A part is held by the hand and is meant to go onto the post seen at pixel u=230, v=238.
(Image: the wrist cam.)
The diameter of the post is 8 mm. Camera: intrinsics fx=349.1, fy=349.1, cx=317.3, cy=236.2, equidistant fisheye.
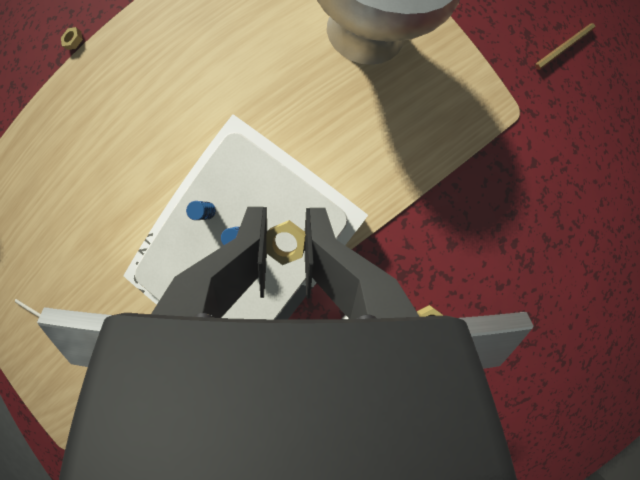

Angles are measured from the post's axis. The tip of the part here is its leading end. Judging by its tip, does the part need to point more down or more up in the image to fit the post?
down
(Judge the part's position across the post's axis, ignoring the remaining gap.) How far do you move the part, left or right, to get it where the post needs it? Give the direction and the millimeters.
22 mm left
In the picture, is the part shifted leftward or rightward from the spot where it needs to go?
It's shifted rightward.
